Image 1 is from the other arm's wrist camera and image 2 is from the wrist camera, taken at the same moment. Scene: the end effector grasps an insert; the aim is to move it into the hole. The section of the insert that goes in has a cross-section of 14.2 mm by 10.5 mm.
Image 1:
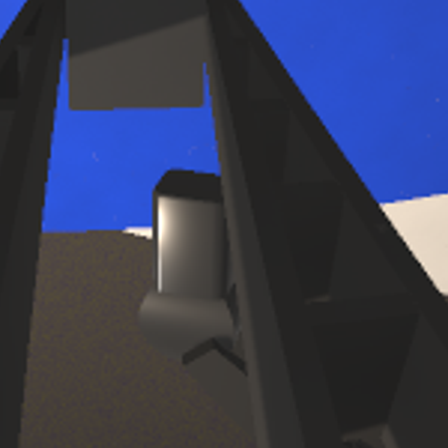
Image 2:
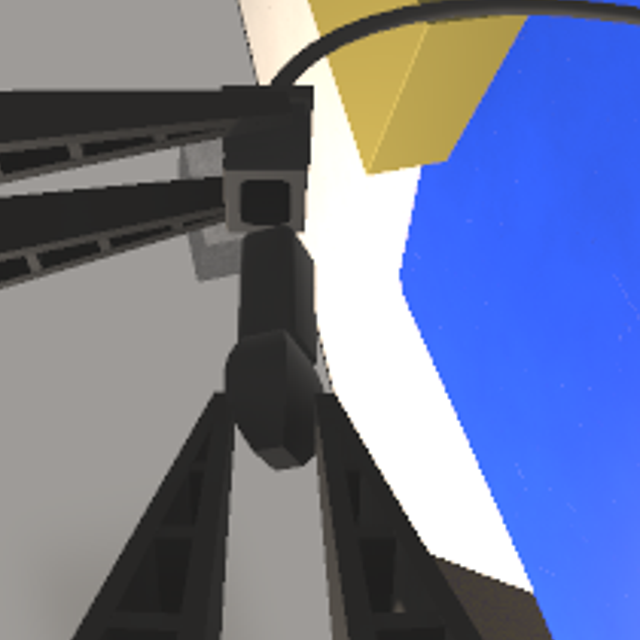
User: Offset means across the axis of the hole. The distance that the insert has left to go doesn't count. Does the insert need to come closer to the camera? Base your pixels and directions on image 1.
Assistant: Yes.

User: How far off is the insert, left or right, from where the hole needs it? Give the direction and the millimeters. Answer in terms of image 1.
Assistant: 10.5 mm right

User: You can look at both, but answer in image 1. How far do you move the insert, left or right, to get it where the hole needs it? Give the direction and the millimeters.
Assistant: 10.5 mm left

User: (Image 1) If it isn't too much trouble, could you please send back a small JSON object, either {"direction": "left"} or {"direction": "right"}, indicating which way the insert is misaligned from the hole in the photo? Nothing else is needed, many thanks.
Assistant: {"direction": "right"}
